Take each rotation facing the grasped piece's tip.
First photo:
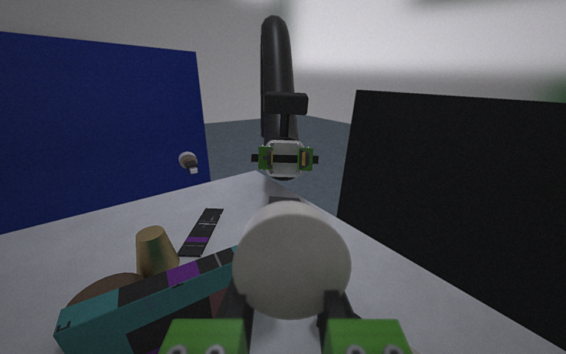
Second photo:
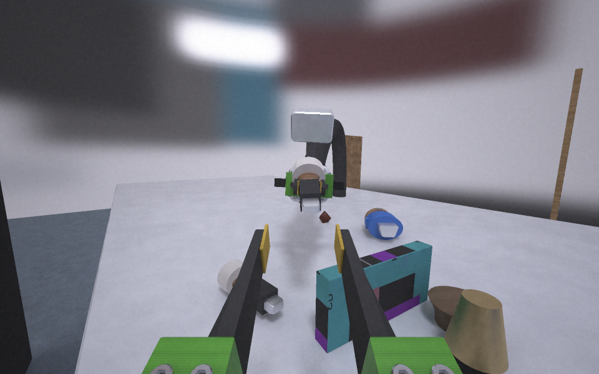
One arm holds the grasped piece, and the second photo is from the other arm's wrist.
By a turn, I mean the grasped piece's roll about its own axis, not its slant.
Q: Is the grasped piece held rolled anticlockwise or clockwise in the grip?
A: Anticlockwise
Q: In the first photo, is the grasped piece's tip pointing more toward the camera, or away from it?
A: Away
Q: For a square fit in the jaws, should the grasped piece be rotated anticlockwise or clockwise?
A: Clockwise
